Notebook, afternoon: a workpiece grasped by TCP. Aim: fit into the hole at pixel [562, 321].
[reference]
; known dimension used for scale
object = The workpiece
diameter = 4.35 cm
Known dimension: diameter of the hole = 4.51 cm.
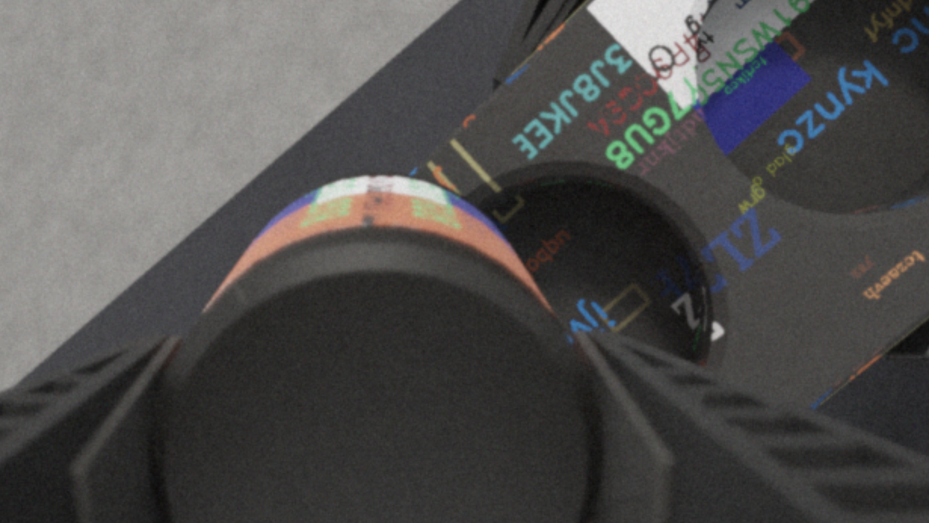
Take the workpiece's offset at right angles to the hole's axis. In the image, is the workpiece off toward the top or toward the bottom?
Top
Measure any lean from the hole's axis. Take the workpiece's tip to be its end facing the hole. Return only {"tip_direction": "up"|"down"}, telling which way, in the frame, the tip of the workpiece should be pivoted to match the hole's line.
{"tip_direction": "down"}
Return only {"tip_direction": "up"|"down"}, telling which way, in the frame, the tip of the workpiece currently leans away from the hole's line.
{"tip_direction": "up"}
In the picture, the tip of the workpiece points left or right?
left
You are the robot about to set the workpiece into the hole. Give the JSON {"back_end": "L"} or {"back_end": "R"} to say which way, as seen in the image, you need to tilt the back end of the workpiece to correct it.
{"back_end": "L"}
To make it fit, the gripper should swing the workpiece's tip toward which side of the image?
Right
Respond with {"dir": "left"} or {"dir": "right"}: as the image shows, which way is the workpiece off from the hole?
{"dir": "left"}
